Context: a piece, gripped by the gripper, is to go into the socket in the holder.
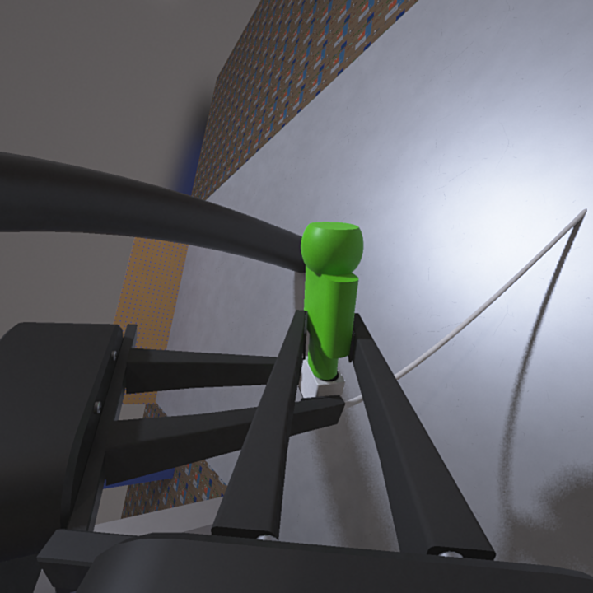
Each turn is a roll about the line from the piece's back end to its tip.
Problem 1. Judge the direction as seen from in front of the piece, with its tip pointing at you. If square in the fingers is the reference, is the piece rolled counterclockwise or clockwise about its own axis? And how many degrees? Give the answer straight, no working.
clockwise, 18°
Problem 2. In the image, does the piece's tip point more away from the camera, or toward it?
away
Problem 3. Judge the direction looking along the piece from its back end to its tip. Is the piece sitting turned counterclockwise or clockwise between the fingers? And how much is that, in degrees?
counterclockwise, 18°
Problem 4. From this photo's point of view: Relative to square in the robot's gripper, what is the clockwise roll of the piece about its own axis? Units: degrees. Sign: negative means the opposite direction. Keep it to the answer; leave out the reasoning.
-18
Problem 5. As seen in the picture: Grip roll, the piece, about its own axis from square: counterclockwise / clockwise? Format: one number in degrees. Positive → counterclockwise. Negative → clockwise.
+18
